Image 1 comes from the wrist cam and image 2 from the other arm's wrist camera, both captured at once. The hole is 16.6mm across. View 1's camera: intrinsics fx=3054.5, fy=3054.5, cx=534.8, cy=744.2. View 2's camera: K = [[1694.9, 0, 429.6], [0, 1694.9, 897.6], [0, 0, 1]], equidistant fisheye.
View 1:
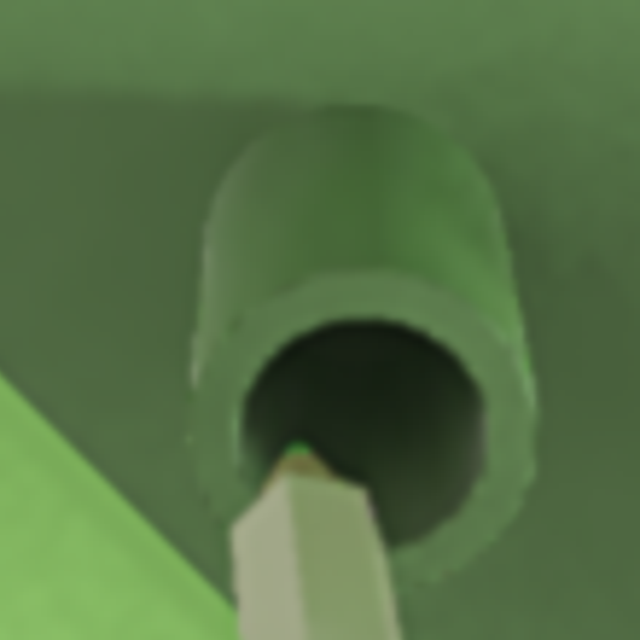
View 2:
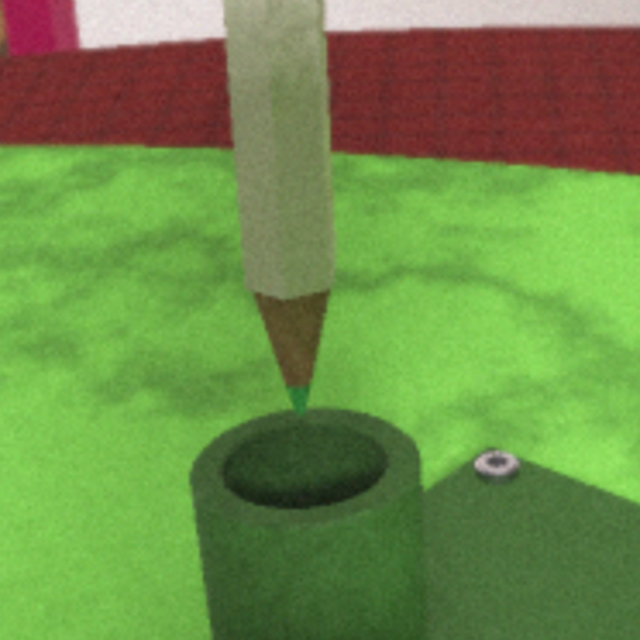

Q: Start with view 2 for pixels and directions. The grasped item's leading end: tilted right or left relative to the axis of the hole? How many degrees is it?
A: left, 1.0°
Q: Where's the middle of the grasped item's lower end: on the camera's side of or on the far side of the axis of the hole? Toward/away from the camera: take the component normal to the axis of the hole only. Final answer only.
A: far side
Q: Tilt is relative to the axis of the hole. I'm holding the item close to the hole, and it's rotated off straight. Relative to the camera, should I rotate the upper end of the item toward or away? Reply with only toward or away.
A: away
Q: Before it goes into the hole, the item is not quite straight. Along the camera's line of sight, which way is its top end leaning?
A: Toward the camera
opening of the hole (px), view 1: (363,438)
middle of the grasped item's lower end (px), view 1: (296,452)
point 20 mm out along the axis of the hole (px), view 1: (368,557)
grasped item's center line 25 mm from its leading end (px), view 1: (316,603)
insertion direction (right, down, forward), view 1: [-0.07, -0.45, 0.89]
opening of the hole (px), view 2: (304,462)
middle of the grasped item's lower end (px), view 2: (300,412)
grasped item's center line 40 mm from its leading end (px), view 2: (276,43)
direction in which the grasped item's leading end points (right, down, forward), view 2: [0.01, 0.66, 0.75]
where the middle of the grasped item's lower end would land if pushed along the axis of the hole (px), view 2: (302,440)
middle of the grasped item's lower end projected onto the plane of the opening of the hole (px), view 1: (297,433)
